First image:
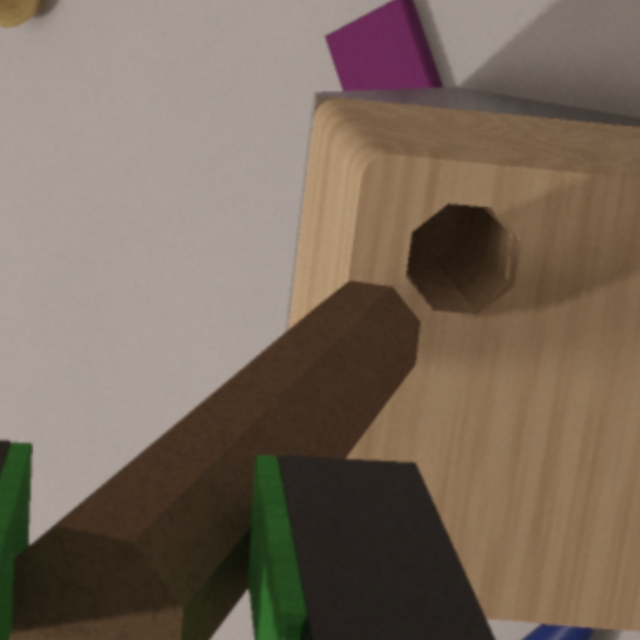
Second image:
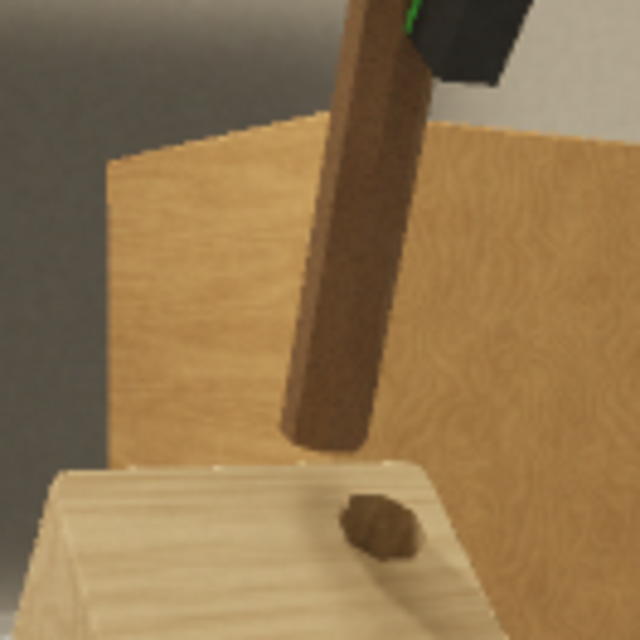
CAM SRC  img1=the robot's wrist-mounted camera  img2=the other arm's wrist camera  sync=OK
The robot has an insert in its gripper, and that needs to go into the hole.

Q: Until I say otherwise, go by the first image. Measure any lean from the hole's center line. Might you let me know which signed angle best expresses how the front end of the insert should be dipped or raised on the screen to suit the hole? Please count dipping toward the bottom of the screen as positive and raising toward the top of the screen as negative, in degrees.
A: -2°

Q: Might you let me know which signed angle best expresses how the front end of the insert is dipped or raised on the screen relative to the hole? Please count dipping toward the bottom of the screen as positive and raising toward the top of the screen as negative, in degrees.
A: +2°

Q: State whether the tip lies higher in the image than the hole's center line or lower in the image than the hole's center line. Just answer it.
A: lower

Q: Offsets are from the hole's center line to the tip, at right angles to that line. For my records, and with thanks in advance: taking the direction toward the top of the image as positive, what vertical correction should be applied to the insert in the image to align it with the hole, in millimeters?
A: +8.3 mm

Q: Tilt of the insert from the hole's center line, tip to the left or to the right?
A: right

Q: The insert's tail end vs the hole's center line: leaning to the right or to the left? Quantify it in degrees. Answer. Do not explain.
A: left, 21 deg

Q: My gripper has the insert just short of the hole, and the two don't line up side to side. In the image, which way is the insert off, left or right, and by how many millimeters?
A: Left, 15.0 mm

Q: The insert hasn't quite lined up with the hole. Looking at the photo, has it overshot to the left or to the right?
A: It has overshot to the left.

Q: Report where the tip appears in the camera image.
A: (365, 334)

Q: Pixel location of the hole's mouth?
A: (463, 259)

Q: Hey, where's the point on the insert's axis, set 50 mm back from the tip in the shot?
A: (256, 449)

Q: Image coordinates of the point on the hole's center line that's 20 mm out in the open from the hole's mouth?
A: (495, 296)

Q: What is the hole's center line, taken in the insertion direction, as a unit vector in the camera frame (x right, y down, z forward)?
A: [-0.03, -0.23, 0.97]

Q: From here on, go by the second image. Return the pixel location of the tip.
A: (322, 436)

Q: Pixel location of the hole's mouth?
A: (382, 527)

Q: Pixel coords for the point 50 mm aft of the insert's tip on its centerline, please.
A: (370, 162)

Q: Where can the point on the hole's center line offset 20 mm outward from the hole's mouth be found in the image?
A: (418, 450)

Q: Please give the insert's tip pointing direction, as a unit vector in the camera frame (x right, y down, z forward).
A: [-0.22, 0.90, 0.39]

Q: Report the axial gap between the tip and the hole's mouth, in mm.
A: 9.2 mm

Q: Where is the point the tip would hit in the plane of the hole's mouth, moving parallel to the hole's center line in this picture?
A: (308, 472)

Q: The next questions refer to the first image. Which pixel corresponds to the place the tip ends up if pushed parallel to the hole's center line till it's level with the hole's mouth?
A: (357, 316)
